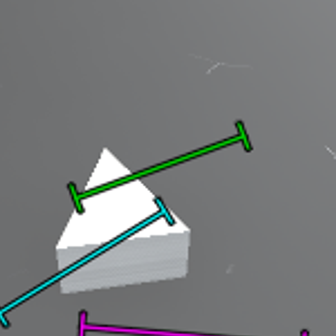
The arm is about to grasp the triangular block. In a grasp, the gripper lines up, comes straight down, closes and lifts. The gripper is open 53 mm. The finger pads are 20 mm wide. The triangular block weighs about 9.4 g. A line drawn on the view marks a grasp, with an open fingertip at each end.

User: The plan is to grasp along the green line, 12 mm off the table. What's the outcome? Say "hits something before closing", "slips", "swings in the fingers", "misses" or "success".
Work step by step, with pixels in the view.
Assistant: Open fingertips: (75, 198) and (243, 136)
Way in: a finger hits the triangular block at (82, 206).
Answer: hits something before closing
